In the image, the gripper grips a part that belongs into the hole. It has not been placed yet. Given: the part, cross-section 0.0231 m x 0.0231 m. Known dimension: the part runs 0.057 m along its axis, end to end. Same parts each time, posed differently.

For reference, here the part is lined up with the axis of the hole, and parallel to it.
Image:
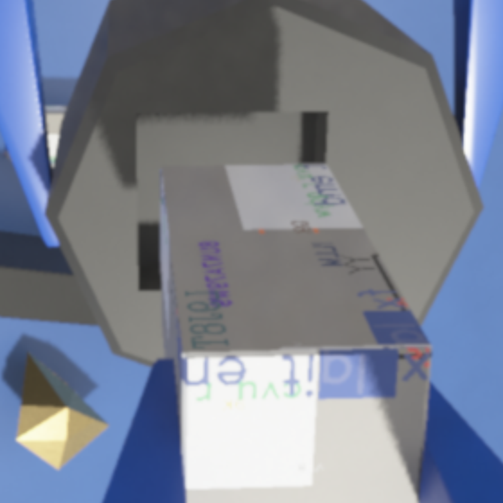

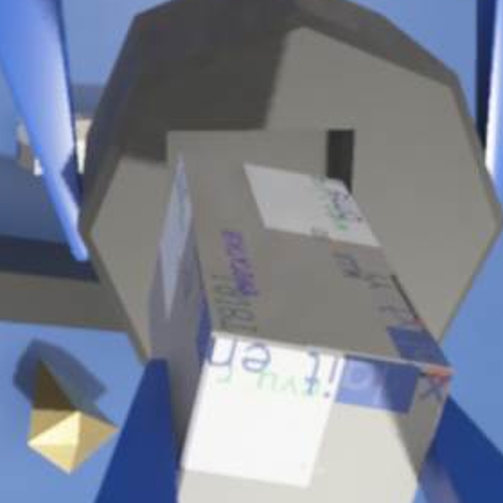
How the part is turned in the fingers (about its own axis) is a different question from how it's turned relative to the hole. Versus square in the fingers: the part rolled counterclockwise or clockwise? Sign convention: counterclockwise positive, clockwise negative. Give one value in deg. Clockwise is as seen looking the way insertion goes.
-12
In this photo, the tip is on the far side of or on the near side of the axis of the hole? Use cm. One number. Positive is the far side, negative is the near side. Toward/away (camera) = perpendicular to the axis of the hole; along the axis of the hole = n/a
-0.48
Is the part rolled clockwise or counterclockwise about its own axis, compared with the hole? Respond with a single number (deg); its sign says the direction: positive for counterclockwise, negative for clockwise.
-12
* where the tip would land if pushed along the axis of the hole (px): [230, 198]
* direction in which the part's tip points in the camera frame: [-0.06, -0.33, 0.94]
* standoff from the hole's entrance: 1.85 cm

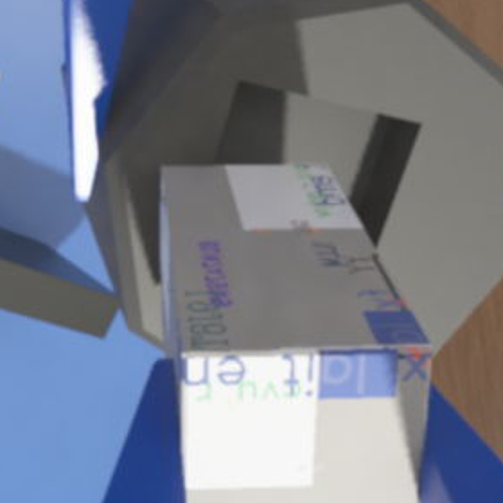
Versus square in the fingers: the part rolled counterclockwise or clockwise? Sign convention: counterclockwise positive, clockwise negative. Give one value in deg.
0
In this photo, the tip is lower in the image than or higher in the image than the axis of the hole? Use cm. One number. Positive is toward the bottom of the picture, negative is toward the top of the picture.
+0.43
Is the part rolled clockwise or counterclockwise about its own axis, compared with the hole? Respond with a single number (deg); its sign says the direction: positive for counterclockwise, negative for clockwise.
+16
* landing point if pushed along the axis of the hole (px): [233, 228]
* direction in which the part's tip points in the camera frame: [-0.06, -0.33, 0.94]
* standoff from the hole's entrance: 0.48 cm

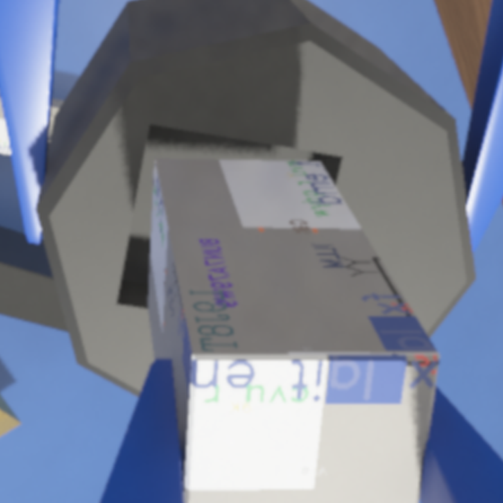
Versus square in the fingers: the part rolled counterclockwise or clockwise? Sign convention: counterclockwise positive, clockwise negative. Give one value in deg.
-3
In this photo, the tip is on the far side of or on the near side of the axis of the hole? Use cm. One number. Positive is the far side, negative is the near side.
-0.34
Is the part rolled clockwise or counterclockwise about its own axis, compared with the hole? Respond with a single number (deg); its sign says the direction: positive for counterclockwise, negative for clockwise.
+8
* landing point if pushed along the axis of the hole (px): [225, 210]
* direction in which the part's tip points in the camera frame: [-0.09, -0.35, 0.93]
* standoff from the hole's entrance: 1.05 cm

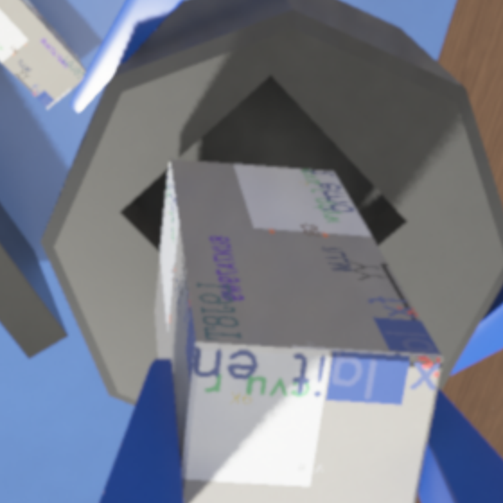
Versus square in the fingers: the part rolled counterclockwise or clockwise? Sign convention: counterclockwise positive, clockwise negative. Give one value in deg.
-5
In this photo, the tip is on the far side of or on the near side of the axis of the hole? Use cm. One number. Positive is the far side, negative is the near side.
+0.25
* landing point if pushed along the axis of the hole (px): [241, 236]
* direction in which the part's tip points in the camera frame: [-0.06, -0.33, 0.94]
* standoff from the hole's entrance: 0.23 cm

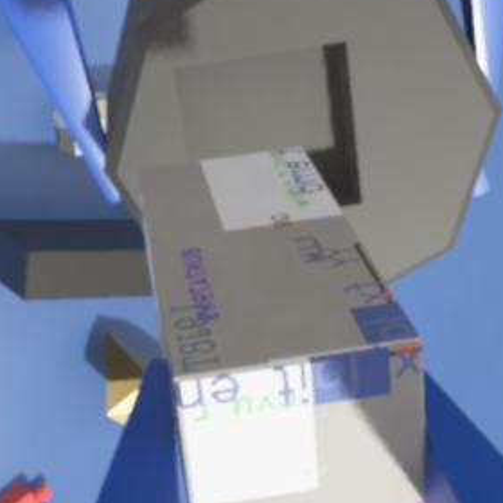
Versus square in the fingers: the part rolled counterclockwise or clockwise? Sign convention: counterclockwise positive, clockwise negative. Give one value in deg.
+7
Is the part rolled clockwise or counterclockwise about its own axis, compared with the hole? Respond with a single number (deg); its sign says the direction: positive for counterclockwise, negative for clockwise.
-2
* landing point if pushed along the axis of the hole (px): [207, 157]
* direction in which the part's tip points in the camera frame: [-0.10, -0.36, 0.93]
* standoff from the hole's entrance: 3.55 cm

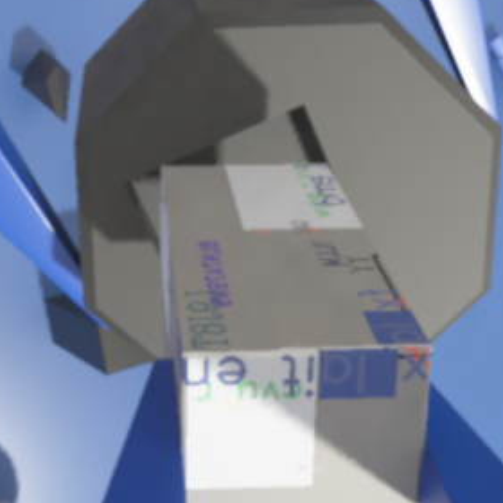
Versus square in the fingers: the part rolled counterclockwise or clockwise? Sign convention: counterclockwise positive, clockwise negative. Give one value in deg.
0
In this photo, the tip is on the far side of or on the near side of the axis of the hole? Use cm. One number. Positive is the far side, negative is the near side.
-0.28
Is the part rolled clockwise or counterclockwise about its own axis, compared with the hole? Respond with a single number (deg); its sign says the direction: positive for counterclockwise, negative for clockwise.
-24
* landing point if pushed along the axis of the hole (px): [234, 214]
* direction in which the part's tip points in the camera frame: [-0.06, -0.33, 0.94]
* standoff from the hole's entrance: 1.10 cm

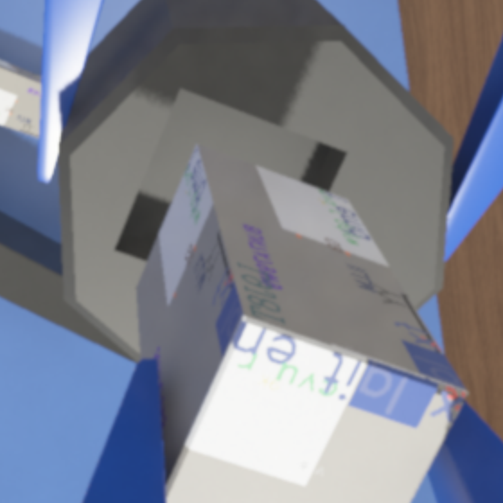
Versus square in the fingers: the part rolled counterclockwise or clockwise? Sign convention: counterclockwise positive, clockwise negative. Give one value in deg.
-22
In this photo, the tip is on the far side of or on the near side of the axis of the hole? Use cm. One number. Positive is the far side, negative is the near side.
-0.23
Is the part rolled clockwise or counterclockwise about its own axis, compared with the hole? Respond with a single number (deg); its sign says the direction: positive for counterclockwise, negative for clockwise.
0
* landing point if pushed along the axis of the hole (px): [224, 189]
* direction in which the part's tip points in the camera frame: [-0.07, -0.32, 0.94]
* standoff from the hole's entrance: 2.40 cm
